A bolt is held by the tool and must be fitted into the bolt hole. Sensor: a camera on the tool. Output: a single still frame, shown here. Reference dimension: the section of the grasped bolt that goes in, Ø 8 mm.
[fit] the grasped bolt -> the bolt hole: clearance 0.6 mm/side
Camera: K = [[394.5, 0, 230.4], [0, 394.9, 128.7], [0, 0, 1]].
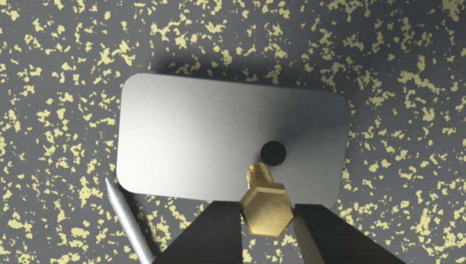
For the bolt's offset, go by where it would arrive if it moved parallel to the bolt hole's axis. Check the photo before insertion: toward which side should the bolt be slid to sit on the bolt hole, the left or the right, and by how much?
The right, 5.6 mm
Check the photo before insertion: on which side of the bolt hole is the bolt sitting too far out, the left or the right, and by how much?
The left, 5.6 mm
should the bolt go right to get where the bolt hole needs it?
yes
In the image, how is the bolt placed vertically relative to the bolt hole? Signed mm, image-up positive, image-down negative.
-5.0 mm
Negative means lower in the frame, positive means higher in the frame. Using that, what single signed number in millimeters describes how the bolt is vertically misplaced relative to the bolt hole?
-5.0 mm
